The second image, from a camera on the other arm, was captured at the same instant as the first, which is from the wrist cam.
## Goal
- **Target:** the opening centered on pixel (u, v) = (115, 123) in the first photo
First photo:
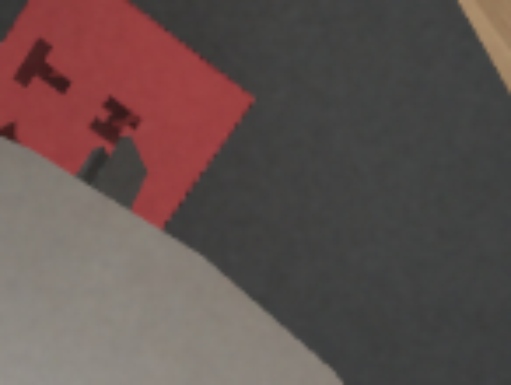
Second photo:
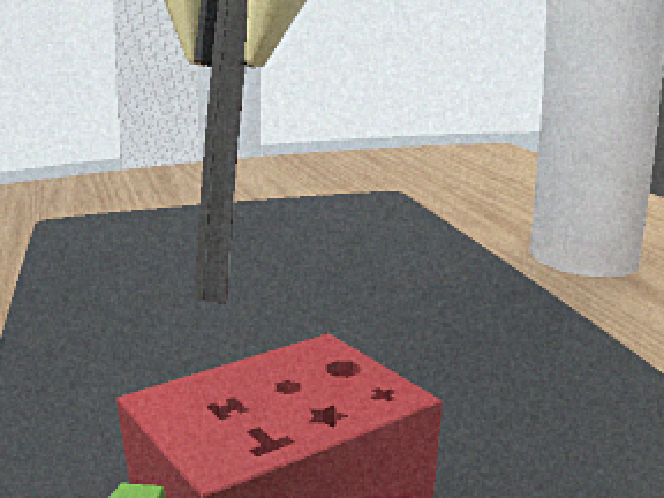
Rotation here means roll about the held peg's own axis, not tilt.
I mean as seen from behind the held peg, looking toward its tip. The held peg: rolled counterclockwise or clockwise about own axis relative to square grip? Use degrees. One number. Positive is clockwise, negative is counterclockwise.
-21
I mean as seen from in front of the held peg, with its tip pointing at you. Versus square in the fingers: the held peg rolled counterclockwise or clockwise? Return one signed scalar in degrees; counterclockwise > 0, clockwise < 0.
-21
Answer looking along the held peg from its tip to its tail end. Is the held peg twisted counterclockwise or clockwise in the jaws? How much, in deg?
21° clockwise
